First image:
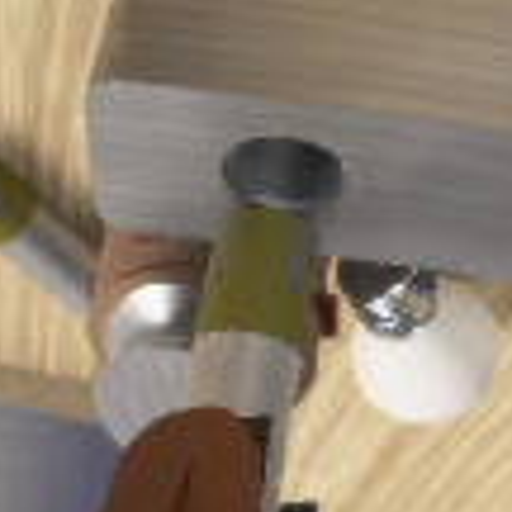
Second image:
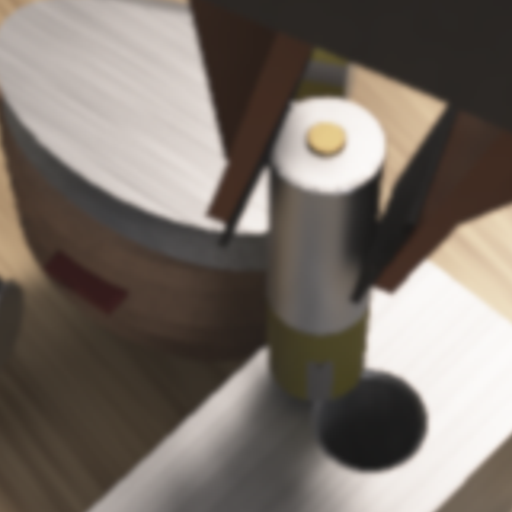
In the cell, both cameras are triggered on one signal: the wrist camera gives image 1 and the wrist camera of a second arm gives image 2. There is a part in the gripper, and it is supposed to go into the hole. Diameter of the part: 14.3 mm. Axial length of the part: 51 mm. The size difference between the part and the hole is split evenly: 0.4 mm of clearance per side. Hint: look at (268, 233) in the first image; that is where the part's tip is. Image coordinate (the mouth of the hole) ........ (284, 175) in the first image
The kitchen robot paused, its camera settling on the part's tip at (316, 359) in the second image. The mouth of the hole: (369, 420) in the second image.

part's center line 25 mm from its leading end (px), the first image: (238, 400)
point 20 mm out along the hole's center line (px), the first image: (264, 310)
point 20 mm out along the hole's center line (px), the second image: (376, 352)
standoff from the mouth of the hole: 2 mm
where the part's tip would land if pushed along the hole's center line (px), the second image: (316, 366)
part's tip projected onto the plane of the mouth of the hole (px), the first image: (270, 220)
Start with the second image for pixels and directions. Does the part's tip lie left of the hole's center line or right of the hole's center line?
left
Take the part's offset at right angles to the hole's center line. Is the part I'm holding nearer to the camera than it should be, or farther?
It's farther than it should be.
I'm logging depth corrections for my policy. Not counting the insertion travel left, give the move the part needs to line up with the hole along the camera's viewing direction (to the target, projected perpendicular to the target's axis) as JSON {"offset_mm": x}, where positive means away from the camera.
{"offset_mm": -8}
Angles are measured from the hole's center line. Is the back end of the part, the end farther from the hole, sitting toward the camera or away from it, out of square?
Away from it
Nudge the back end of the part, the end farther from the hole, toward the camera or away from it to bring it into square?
Toward the camera
